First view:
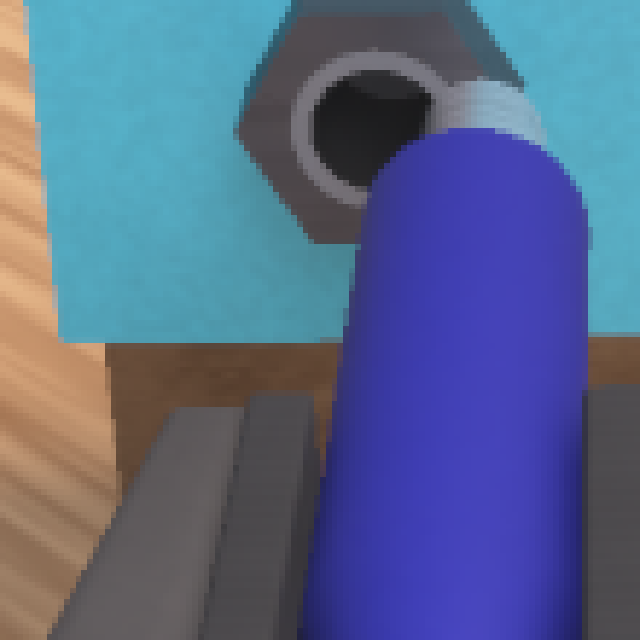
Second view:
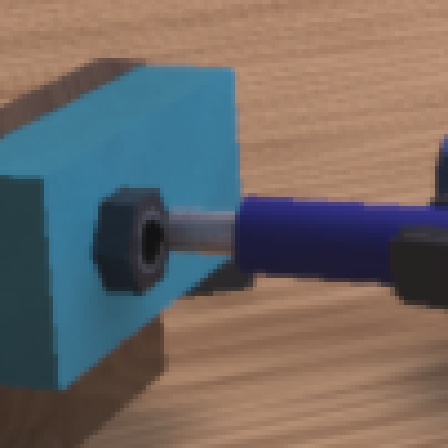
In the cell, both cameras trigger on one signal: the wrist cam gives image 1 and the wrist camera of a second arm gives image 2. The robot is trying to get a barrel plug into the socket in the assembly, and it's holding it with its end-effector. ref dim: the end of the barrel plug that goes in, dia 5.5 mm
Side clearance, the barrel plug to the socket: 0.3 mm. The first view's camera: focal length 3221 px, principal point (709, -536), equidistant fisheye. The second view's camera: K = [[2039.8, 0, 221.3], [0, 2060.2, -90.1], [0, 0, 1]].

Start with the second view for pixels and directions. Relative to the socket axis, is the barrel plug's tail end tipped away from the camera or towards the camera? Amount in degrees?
0 degrees
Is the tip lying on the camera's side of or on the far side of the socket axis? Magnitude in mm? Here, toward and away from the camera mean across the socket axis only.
Far side, 4.6 mm
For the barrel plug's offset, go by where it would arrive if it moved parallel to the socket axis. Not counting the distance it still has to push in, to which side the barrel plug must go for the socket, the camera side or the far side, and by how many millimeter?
To the camera side, 4.6 mm.
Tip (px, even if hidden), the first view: (483, 127)
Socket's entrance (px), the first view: (377, 130)
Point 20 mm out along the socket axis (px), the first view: (346, 329)
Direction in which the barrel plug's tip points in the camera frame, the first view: [-0.03, -0.20, 0.98]
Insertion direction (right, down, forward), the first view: [-0.03, -0.20, 0.98]
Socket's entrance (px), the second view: (150, 241)
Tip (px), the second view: (168, 229)
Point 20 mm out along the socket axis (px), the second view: (299, 252)
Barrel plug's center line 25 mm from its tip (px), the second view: (353, 242)
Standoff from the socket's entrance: 0.2 mm
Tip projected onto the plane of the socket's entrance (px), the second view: (166, 229)
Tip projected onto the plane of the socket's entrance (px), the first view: (483, 126)
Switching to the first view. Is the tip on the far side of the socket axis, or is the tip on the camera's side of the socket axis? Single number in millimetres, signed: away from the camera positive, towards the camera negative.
-0.9
